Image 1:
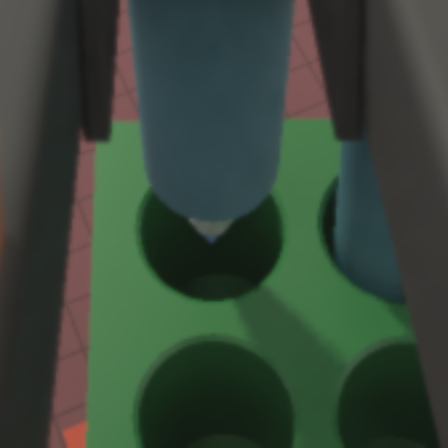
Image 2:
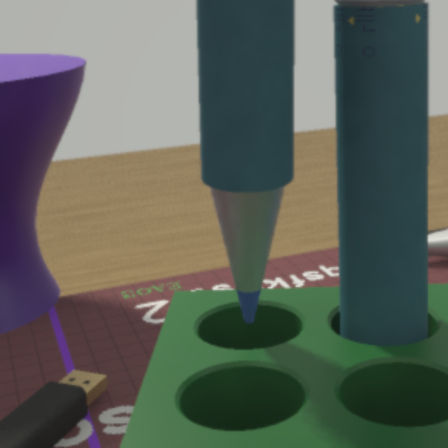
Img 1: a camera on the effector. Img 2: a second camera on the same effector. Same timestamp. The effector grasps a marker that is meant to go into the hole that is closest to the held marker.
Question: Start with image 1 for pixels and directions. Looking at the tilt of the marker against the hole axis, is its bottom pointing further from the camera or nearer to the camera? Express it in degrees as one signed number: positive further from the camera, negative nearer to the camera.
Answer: 4

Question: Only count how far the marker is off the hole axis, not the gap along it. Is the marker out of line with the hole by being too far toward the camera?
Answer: Yes

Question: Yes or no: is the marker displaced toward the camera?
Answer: Yes

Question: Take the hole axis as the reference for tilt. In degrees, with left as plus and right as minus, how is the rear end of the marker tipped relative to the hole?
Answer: -2°
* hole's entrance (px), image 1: (211,228)
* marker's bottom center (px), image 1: (211,236)
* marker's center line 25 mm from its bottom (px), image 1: (210,162)
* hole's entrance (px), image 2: (250,323)
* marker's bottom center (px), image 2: (249,320)
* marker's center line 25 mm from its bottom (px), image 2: (247,188)
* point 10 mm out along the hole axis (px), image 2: (247,271)
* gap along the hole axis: 1.2 mm
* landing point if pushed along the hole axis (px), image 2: (249,327)
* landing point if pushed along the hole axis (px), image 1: (211,239)

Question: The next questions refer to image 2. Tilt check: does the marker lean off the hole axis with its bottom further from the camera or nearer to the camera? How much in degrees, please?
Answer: 4 degrees further

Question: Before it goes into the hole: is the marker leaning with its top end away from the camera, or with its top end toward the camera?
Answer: toward
